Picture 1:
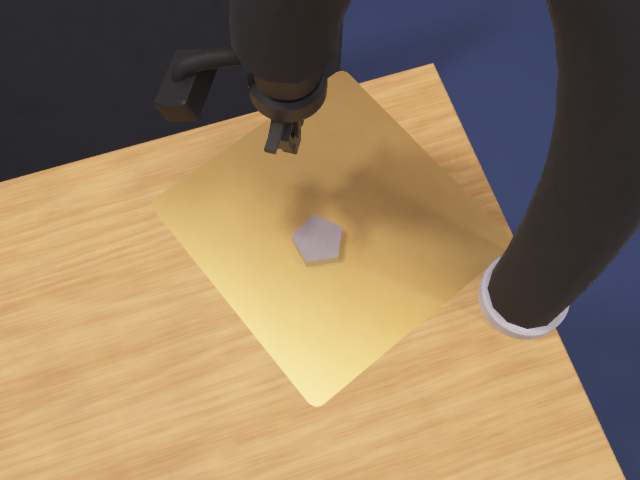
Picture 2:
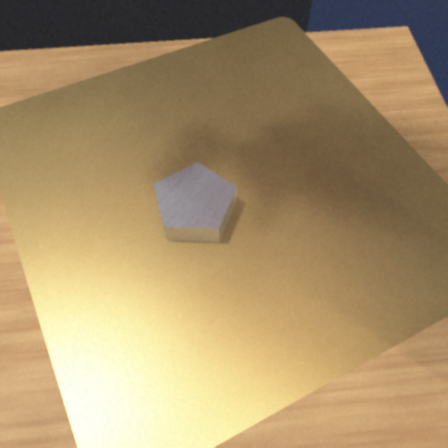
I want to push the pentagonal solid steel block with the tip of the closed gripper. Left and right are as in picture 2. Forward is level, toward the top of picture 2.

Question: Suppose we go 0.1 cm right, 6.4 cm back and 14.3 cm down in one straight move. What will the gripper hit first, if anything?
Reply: The pentagonal solid steel block
